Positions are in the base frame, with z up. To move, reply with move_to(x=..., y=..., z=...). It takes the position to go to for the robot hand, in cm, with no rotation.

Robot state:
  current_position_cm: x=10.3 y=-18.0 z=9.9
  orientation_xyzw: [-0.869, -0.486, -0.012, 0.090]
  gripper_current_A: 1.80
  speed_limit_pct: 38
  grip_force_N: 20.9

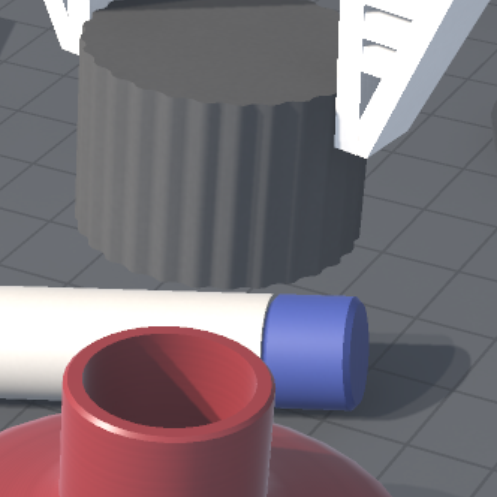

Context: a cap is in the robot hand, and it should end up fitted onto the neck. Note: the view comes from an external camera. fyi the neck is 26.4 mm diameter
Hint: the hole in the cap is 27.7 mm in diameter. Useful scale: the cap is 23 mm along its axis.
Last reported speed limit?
38%
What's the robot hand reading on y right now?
-18.0 cm
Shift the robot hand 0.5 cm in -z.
move_to(x=10.3, y=-18.0, z=9.4)
